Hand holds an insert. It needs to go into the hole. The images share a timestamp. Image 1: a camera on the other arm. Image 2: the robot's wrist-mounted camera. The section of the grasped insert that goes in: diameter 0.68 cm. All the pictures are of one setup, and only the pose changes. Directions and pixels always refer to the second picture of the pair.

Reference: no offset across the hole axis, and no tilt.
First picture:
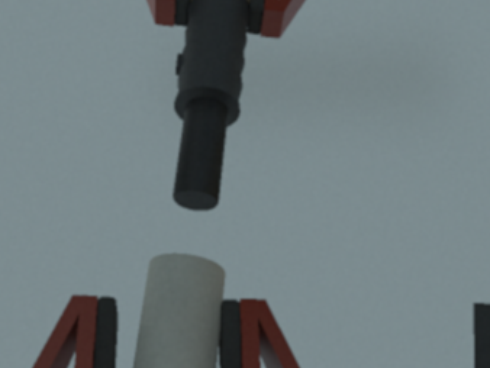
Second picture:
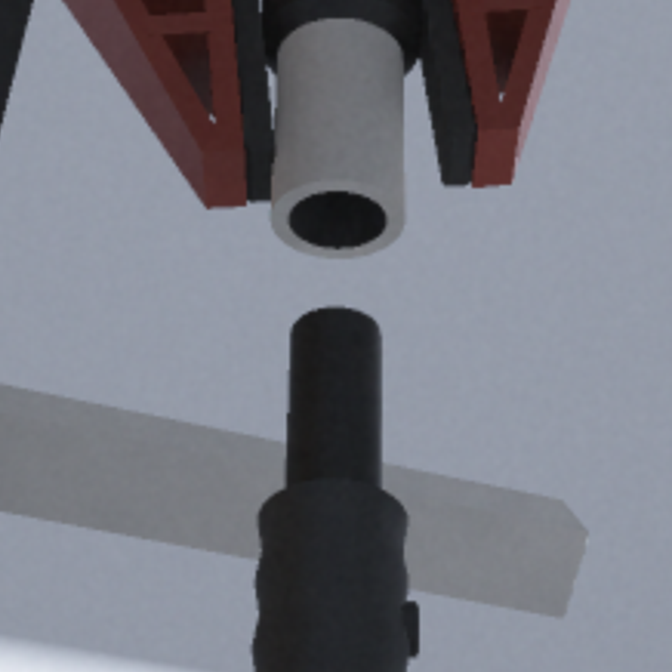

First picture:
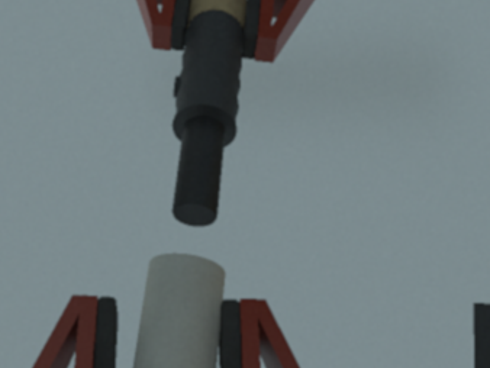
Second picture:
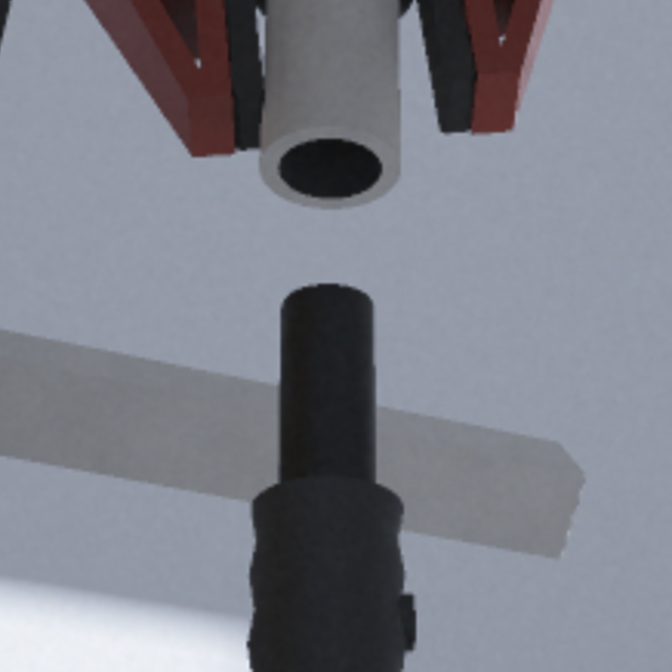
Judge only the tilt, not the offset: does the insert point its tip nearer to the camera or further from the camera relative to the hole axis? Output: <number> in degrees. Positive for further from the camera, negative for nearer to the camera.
-5.0
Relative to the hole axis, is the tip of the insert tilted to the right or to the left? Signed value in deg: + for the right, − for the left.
-0.6
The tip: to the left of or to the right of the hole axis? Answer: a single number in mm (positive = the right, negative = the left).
0.0
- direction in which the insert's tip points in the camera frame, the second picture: [-0.01, -0.84, 0.54]

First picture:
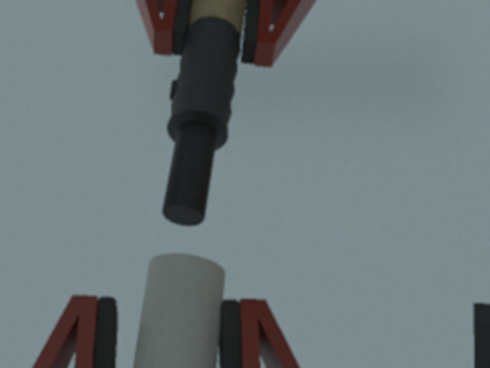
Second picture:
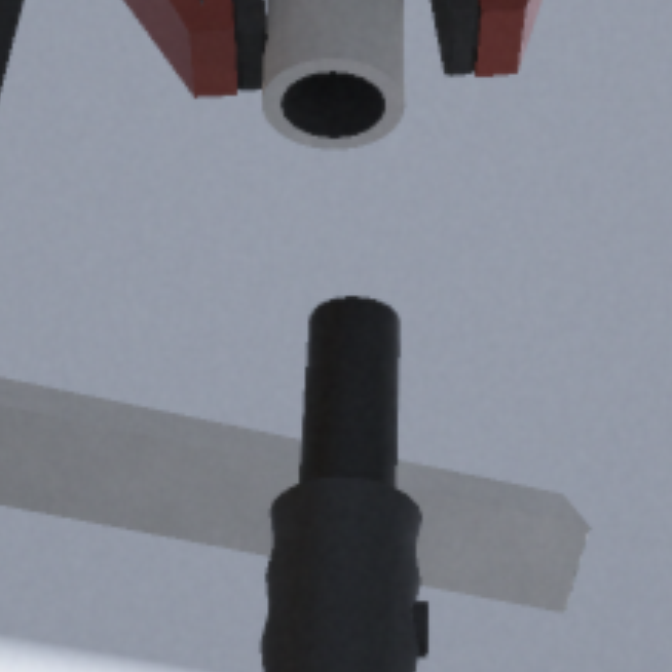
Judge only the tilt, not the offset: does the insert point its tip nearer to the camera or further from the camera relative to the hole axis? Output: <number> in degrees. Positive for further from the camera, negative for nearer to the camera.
-3.0
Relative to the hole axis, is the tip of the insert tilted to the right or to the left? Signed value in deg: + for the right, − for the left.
1.9
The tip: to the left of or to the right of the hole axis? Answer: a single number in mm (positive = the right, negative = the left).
1.8
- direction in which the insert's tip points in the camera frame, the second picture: [0.03, -0.80, 0.60]
